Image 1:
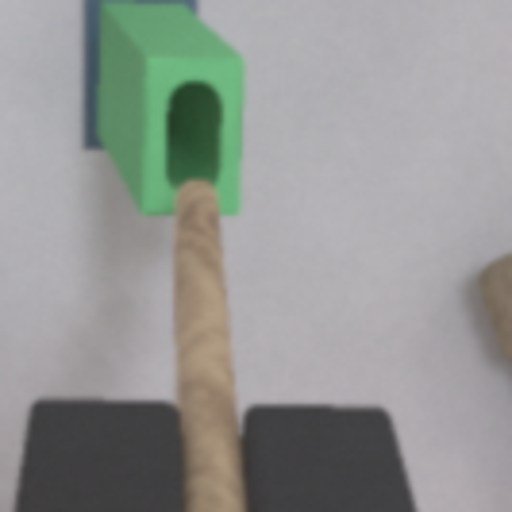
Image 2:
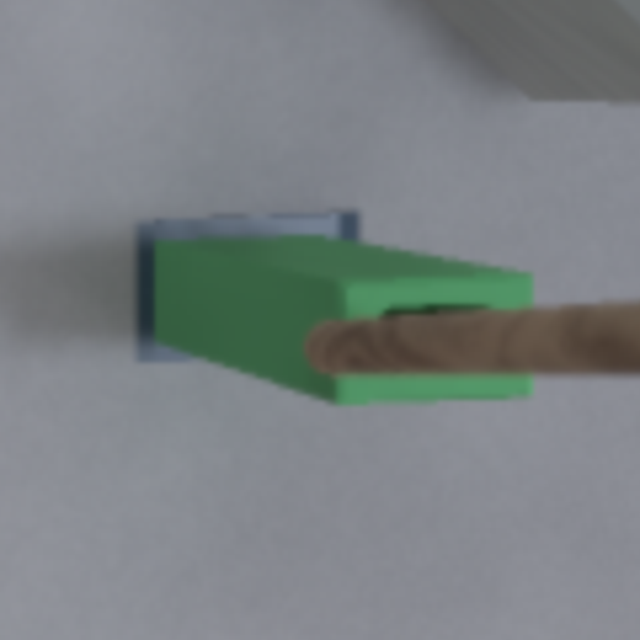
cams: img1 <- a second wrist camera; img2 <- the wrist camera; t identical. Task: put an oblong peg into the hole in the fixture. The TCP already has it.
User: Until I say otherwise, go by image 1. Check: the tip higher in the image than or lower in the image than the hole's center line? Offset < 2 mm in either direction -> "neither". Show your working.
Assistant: Tip at (195, 229), hole at (193, 138)
Gap along the axis ≈ 5.3 mm
Pushed straight in, it lands at (187, 216)
Its miss has a component of 78.0 px down in the image
Scale that way ≈ 11.55 px/mm
Offset = 78.0 / 11.55 = 6.8 mm
Answer: Lower
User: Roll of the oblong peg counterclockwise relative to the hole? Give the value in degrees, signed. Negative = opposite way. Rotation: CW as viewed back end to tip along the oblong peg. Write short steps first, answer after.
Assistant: Across its tip, its midline runs from (179, 229) to (211, 230)
Matched to the hole, that would run from (179, 229) to (211, 230)
So it's rolled about 0°
Answer: 0
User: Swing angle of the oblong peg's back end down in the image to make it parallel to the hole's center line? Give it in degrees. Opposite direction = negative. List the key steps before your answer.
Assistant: Tip at (195, 229)
50 mm back along its center line: (207, 463)
If it were straight, that would be at (304, 403)
The difference has a component of 57.3 px down in the image
At about 15.69 px/mm, that's 57.3 / 15.69 = 3.7 mm
Its back end leans asin(3.7 / 50) = 4° that way, so its tip points up in the image
Answer: -4
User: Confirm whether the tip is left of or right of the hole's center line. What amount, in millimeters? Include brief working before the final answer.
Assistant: Tip at (195, 229), hole at (193, 138)
Gap along the axis ≈ 5.3 mm
Pushed straight in, it lands at (187, 216)
Its miss has a component of 7.7 px left
Scale that way ≈ 11.69 px/mm
Offset = 7.7 / 11.69 = 0.7 mm
Answer: Left, 0.7 mm
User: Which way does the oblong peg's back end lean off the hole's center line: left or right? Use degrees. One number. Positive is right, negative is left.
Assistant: -7
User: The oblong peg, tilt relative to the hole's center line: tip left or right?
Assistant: Right
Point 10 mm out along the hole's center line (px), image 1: (210, 159)
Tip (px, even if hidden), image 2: (369, 346)
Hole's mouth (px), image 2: (437, 340)
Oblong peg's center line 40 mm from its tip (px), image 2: (600, 339)
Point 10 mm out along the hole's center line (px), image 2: (499, 356)
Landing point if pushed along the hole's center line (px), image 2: (340, 338)
